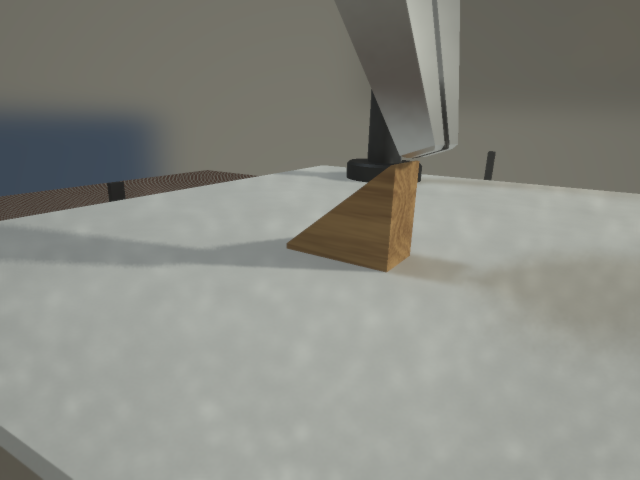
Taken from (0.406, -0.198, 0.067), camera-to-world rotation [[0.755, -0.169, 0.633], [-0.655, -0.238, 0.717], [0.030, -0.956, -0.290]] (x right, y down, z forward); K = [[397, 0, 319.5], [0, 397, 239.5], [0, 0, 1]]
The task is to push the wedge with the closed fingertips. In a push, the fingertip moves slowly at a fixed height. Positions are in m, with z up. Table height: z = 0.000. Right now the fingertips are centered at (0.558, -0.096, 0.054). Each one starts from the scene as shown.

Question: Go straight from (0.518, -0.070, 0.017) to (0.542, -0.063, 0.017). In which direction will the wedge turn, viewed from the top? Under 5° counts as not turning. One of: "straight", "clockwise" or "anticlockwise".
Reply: clockwise

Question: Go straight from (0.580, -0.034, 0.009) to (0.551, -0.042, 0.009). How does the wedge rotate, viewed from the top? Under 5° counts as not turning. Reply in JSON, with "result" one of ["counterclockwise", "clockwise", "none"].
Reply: {"result": "counterclockwise"}

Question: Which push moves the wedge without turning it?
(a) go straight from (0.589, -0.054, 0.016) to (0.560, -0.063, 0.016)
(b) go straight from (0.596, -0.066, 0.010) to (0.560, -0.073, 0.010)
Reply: (a)

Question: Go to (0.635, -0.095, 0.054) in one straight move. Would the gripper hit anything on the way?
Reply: No

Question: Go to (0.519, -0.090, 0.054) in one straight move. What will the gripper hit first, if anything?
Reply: Nothing

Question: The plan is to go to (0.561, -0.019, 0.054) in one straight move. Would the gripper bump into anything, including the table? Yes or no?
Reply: No
